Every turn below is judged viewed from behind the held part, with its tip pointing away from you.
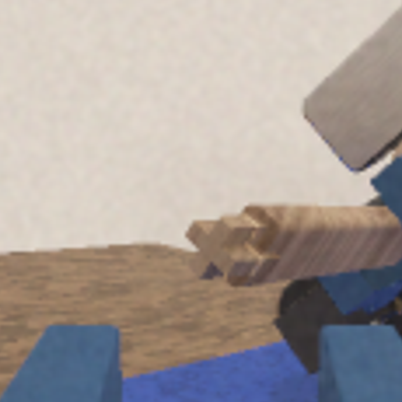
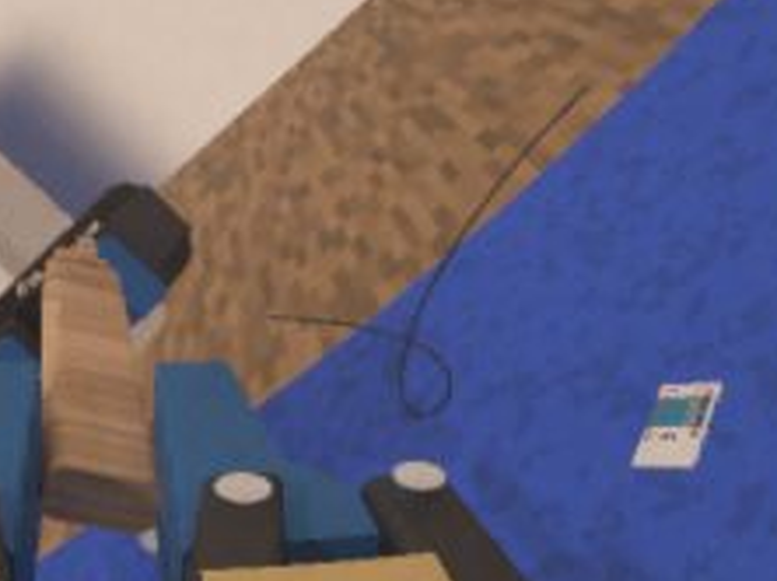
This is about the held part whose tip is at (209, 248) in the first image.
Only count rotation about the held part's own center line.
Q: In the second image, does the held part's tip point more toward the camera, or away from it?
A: Away
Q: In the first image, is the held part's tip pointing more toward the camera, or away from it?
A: Toward
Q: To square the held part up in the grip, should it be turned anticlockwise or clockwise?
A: Anticlockwise
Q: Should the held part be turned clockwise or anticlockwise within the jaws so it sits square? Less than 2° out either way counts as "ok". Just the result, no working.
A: Anticlockwise
